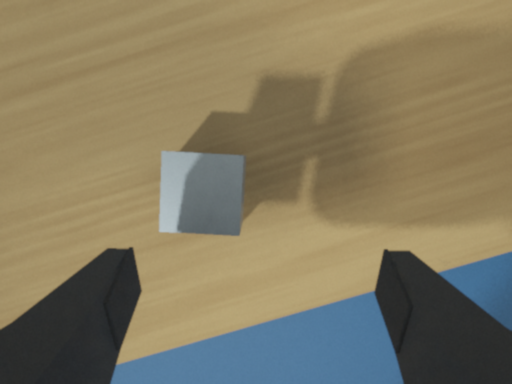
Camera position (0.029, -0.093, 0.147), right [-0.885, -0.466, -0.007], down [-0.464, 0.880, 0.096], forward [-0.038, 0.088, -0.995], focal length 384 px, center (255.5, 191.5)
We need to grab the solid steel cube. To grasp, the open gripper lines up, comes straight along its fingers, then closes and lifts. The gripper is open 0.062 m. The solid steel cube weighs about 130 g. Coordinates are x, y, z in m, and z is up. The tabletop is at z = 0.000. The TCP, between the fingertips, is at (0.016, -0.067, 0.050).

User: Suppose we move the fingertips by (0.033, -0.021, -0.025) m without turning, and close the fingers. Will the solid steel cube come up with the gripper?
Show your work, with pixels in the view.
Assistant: Open fingertips: (98, 141) and (295, 142)
Their height above the table: 0.024 m
Way in: clear.
The fingers overlap it by 0.005 m from their tips.
Width at the pads: 0.025 m
Once gripped, the pads press on it head-on.
Weight: about 130 g
Center of mass: (206, 190)
The pads can hold that.
Answer: Yes

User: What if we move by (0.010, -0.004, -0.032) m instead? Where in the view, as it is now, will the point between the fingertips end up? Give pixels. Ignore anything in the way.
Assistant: (238, 219)

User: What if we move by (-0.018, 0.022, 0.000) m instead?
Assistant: (278, 372)

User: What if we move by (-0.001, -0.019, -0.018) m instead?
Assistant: (292, 199)
